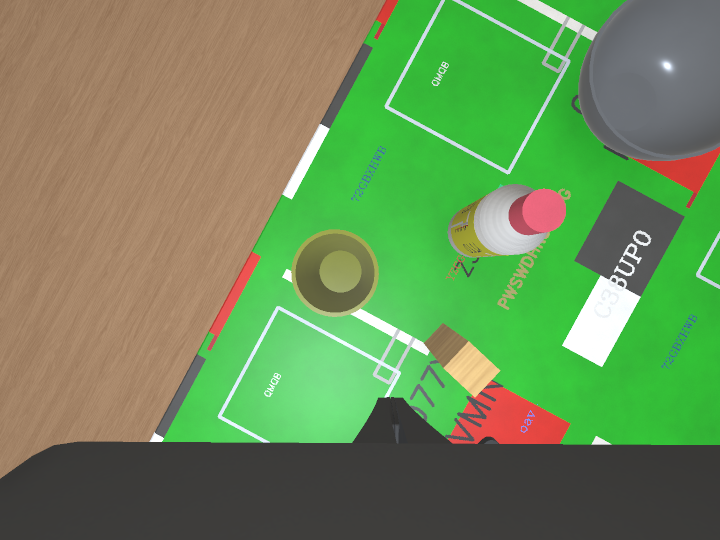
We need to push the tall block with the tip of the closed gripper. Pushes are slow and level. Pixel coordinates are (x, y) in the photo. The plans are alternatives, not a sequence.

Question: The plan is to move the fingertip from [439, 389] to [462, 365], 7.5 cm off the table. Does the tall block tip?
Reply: Yes

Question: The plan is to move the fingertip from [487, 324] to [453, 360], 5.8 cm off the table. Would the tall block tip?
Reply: Yes
